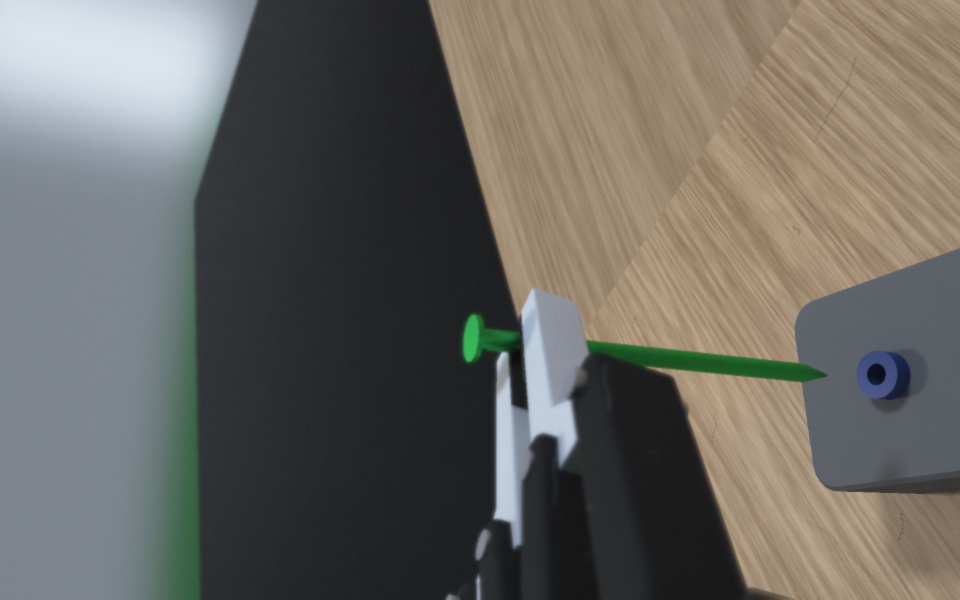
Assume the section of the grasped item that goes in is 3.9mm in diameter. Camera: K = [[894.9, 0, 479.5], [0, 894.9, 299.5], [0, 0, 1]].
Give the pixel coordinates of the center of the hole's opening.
[876, 374]
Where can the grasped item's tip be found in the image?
[826, 375]
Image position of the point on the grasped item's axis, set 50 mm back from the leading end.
[611, 352]
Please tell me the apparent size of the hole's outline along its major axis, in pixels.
22 px
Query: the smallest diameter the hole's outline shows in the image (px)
19 px
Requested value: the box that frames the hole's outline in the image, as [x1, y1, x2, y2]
[867, 363, 885, 385]
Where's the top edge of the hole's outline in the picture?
[877, 363]
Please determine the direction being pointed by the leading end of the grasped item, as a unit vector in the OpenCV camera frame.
[0.94, 0.11, 0.31]
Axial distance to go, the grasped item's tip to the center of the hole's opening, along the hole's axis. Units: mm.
19 mm
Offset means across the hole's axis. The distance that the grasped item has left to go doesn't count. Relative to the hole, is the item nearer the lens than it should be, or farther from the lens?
Nearer
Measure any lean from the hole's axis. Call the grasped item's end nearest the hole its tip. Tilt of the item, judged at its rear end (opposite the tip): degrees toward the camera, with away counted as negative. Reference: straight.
-9°
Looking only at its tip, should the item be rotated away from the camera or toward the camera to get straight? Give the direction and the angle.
Away from the camera, 9°
